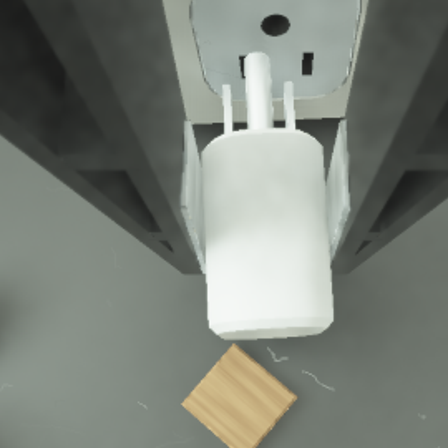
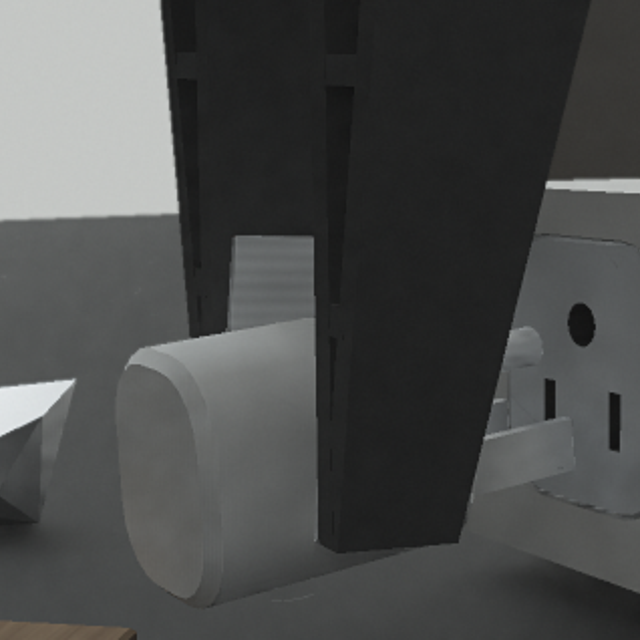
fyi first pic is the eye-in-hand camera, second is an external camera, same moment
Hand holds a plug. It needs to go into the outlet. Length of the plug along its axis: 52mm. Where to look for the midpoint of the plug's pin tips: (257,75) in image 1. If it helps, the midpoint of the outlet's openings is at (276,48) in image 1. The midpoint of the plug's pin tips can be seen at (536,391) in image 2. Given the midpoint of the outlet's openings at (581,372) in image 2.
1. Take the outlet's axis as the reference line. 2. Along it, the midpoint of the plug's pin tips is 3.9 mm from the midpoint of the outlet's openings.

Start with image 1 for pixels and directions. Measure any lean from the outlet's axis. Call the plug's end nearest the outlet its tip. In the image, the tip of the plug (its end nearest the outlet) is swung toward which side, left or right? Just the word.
left
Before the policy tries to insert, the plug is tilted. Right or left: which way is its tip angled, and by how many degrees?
Left, 2 degrees
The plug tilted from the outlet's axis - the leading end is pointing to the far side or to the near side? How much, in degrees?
near side, 5°
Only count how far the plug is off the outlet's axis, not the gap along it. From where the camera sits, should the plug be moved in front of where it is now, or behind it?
in front
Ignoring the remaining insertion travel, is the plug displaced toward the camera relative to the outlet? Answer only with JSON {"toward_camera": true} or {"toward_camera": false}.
{"toward_camera": false}
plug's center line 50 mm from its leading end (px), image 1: (271,325)
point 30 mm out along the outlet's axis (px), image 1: (280,191)
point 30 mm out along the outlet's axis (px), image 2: (372,393)
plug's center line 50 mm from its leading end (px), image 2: (171,476)
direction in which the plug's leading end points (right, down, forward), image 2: [0.84, -0.11, 0.54]
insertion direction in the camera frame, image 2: [0.85, -0.01, 0.52]
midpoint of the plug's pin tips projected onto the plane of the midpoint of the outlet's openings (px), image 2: (561,389)
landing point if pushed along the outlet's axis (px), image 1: (256,58)
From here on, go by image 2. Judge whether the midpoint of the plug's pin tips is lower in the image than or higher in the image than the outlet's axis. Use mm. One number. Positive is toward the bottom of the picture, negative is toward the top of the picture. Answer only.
+1.8
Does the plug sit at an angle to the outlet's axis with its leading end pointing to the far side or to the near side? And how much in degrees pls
0°
